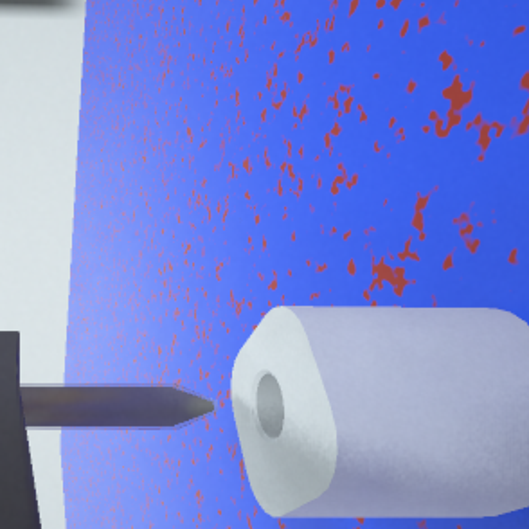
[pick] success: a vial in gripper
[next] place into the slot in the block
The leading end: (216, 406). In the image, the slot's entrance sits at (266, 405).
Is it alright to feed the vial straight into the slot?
Yes. It's lined up and straight, so guide it straight in.
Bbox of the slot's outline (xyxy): [252, 373, 282, 438]
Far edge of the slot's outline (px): (252, 405)
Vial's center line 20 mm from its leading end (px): (114, 406)
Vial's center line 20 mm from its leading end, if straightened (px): (114, 405)
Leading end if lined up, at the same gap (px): (215, 405)
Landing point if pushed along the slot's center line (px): (267, 406)
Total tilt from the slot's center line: 0.4°
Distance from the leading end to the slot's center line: 0.5 mm
